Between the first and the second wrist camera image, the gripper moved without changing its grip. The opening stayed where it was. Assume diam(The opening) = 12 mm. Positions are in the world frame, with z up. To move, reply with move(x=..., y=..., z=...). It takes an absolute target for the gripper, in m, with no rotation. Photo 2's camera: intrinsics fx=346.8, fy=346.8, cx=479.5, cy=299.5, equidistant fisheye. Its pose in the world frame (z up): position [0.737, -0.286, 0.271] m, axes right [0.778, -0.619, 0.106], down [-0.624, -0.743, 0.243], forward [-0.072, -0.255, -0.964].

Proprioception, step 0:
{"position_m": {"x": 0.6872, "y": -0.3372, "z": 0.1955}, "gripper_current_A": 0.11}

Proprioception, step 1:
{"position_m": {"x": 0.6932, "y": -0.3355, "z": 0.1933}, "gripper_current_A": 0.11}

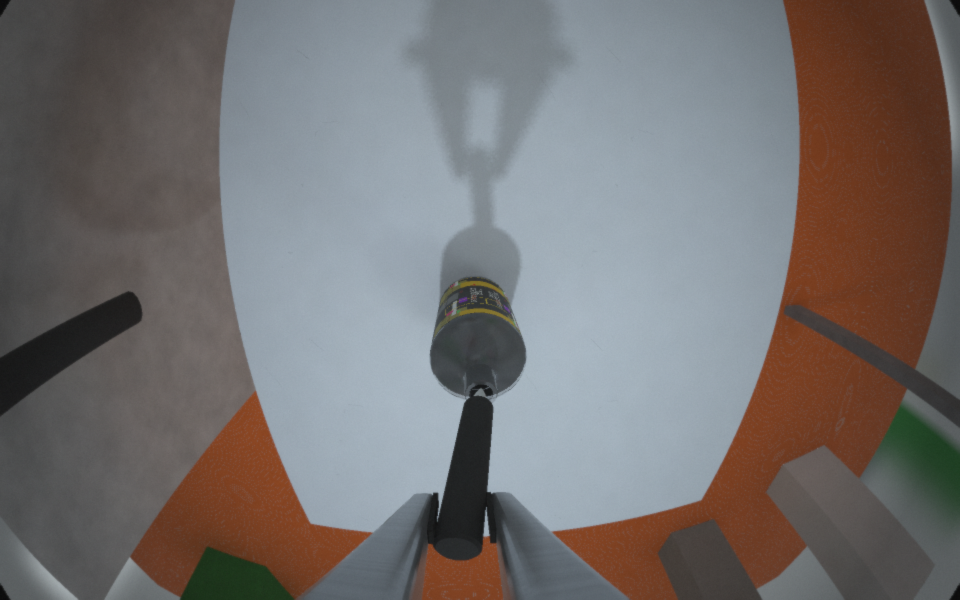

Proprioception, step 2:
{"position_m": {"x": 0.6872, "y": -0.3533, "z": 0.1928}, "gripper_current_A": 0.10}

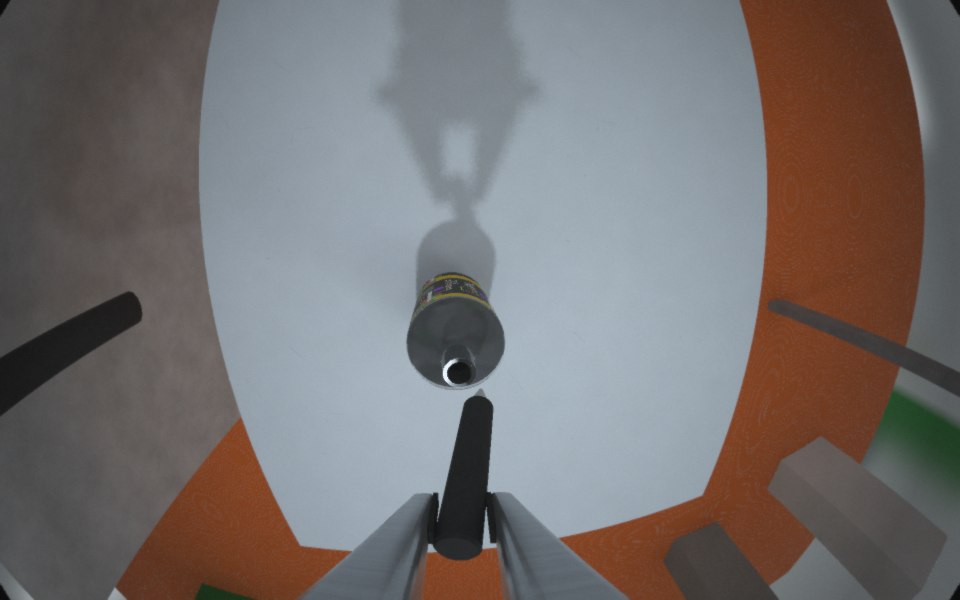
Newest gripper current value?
0.10 A
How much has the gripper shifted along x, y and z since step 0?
{"x": 0.0000, "y": -0.0161, "z": -0.0027}
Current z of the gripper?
0.1928 m
